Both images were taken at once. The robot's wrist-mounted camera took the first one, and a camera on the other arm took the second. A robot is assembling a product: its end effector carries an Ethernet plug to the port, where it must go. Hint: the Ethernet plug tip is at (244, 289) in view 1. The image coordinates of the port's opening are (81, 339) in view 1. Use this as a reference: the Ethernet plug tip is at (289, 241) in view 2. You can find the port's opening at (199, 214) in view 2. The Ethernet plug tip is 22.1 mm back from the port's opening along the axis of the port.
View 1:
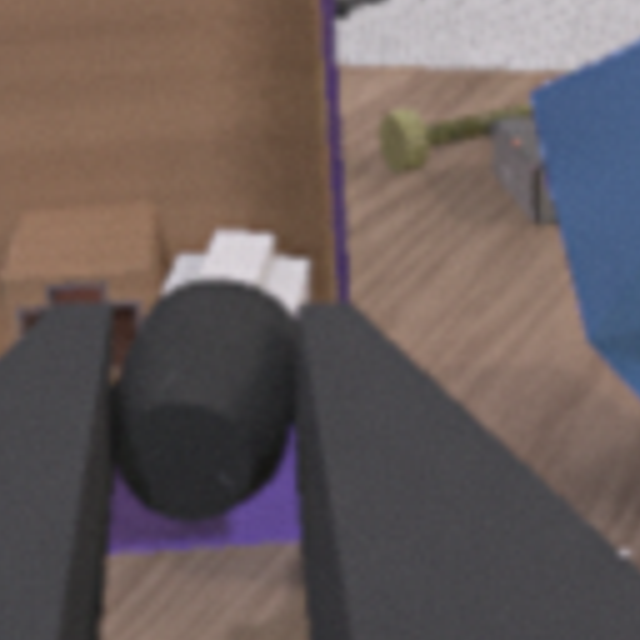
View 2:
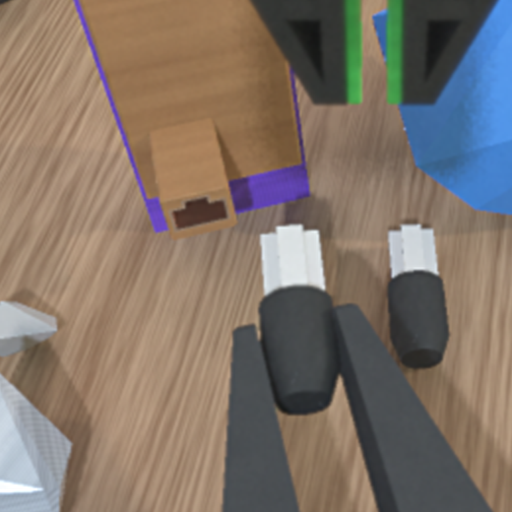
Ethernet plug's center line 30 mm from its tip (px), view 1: (196, 427)
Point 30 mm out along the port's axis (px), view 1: (63, 459)
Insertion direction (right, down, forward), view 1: [0.00, -0.38, 0.92]
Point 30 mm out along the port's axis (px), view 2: (222, 324)
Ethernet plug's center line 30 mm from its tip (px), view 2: (301, 372)
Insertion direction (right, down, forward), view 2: [-0.27, -0.73, 0.62]
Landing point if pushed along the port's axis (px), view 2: (268, 163)
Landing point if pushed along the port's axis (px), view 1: (240, 216)

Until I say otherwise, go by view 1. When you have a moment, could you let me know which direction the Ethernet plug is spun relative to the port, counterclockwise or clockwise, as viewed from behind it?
Clockwise

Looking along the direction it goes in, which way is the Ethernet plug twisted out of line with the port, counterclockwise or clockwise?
It's twisted 4° clockwise out of line.

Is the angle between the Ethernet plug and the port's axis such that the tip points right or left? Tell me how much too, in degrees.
Right, 8°

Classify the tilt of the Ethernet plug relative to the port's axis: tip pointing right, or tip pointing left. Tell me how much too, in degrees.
Right, 8°

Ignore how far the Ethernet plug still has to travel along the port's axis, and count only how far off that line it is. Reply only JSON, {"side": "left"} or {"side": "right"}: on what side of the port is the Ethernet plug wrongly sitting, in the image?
{"side": "right"}

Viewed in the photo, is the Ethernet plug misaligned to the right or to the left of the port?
Right

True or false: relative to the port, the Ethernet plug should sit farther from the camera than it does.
True

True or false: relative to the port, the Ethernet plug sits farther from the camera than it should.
False

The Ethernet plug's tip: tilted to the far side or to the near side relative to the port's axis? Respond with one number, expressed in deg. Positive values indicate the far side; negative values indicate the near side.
-2

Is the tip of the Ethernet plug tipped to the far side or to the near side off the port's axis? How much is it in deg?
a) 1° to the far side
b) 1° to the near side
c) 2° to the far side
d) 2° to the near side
d

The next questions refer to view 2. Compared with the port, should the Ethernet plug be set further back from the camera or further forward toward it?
Further back
